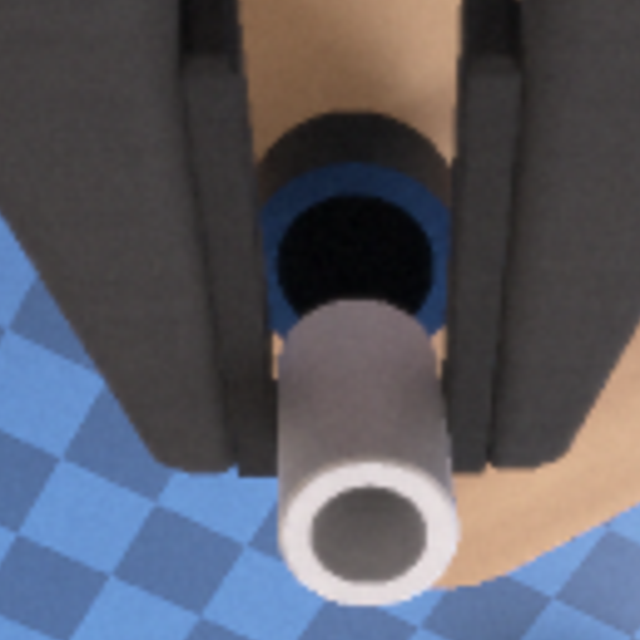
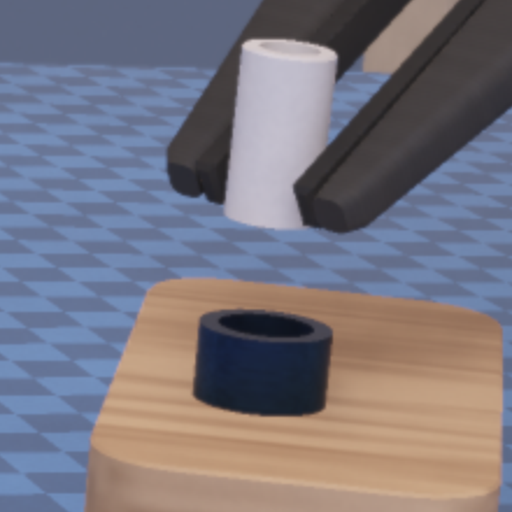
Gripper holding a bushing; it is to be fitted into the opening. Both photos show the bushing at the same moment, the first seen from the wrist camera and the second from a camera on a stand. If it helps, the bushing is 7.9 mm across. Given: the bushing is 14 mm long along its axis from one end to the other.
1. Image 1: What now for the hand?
Shift the bushing 0.8 mm toward the camera. Then push it straight in.

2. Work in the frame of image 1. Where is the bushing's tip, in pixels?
(358, 373)

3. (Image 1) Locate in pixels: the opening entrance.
(355, 268)

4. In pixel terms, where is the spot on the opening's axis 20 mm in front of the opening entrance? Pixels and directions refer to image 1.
(360, 475)

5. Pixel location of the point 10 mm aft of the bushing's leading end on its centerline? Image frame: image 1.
(365, 483)

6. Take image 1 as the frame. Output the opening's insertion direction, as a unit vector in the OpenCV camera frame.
[-0.06, -0.67, 0.74]

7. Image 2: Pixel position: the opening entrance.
(266, 325)

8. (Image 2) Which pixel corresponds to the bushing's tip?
(270, 217)

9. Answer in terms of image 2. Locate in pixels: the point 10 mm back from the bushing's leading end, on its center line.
(284, 99)

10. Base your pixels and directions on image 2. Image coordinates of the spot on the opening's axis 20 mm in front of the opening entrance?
(289, 90)

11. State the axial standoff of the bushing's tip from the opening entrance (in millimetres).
9.3

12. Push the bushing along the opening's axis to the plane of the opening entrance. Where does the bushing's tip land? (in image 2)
(260, 326)

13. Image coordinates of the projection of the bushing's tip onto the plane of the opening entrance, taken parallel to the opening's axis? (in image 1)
(356, 283)
